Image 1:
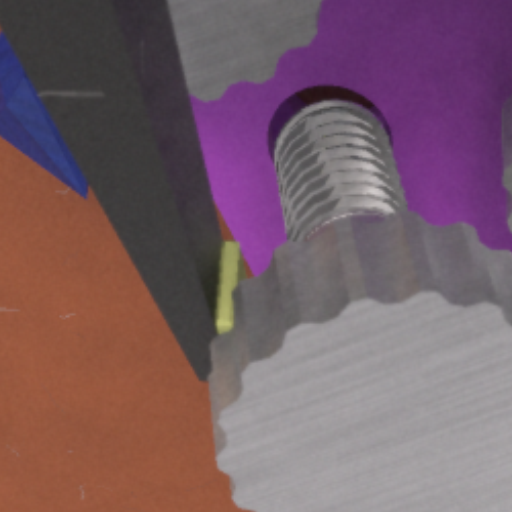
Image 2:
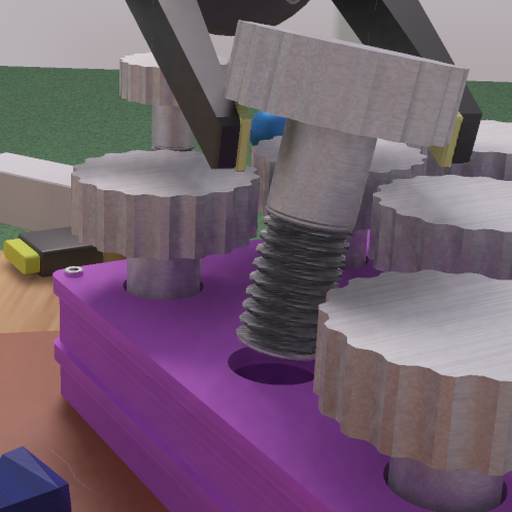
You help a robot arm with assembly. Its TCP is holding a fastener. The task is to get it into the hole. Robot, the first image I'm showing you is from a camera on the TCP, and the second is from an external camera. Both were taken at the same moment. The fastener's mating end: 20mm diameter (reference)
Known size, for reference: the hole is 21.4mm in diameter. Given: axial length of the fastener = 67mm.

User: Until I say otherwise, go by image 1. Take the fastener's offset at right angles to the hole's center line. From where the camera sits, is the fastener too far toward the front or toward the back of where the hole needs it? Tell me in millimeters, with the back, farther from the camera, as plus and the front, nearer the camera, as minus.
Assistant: -1.1 mm
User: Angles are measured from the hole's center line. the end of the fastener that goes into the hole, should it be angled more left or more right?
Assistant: right
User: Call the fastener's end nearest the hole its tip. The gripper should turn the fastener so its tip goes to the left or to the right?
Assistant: So the tip goes to the right.
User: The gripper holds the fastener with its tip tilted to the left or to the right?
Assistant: The tip is tilted to the left.
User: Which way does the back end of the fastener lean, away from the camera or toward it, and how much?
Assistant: Toward the camera, 4 degrees.
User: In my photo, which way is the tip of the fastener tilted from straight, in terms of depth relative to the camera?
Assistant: Away from the camera
